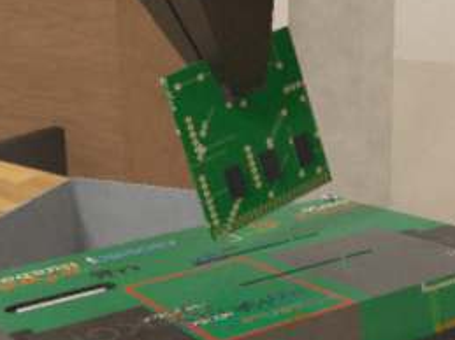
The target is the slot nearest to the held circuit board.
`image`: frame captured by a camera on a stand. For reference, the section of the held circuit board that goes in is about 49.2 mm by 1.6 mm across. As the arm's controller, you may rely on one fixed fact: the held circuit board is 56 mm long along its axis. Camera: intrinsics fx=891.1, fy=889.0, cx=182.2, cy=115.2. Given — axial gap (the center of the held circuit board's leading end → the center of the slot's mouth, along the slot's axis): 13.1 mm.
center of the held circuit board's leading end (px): [274, 209]
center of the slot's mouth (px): [258, 248]
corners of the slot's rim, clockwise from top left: [192, 263], [316, 232], [320, 234], [195, 265]
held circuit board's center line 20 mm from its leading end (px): [257, 154]
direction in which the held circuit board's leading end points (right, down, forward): [0.30, 0.93, 0.23]
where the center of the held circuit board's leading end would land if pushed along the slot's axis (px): [277, 247]
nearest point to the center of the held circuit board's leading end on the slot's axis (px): [255, 210]
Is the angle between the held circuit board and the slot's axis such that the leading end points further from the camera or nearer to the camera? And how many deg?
7° further
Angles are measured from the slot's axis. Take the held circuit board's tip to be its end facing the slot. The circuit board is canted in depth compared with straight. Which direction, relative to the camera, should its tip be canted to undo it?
Toward the camera
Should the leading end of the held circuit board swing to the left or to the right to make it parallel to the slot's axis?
left
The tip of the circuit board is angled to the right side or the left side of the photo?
It is angled to the right side.
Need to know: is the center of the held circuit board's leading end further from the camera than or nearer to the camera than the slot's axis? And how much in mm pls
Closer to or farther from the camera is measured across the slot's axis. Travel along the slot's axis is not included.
1.0 mm nearer
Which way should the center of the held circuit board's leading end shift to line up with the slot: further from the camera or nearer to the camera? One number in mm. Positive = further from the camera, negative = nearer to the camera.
+1.0
